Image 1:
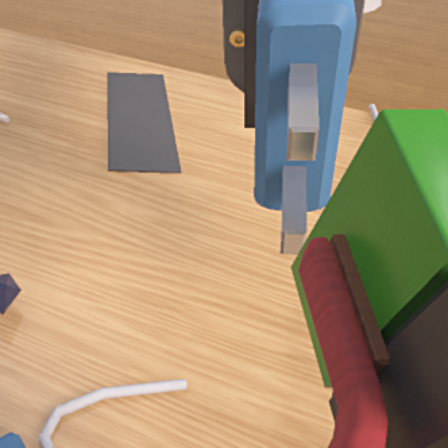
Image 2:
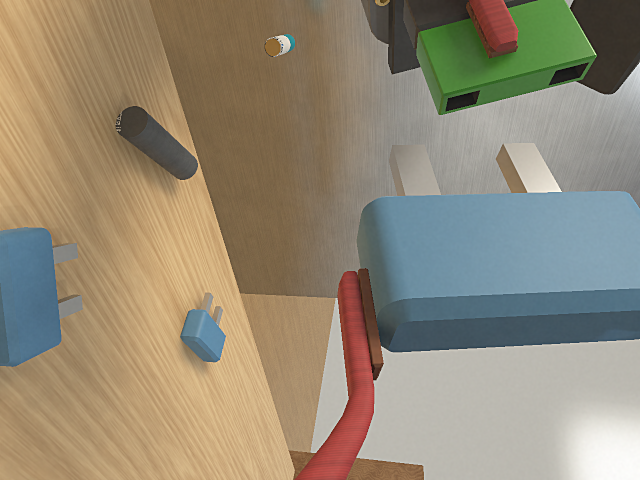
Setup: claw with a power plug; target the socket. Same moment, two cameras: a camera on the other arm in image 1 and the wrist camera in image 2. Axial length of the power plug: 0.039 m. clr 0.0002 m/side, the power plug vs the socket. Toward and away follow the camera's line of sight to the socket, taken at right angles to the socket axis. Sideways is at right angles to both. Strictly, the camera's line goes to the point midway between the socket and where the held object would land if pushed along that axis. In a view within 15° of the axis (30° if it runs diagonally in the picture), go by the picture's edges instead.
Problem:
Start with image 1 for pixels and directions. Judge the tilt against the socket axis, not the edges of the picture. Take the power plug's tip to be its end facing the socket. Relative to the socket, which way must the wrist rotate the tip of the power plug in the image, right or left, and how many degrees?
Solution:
Right, 11 degrees
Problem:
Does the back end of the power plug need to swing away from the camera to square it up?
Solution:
No
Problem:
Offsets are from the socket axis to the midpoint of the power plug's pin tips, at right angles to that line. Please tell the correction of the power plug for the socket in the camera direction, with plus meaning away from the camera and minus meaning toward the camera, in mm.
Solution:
-13.5 mm
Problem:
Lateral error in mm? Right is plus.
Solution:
-6.9 mm
